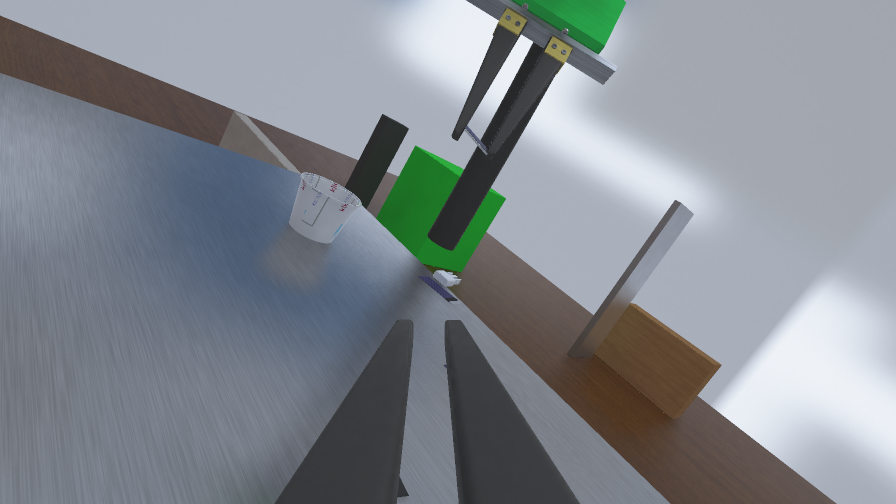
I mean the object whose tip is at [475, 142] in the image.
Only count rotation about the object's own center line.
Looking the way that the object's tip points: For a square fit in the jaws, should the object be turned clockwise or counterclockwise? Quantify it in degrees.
clockwise, 18°
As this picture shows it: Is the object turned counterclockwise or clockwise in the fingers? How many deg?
clockwise, 18°
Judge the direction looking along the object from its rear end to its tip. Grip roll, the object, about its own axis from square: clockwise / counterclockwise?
counterclockwise
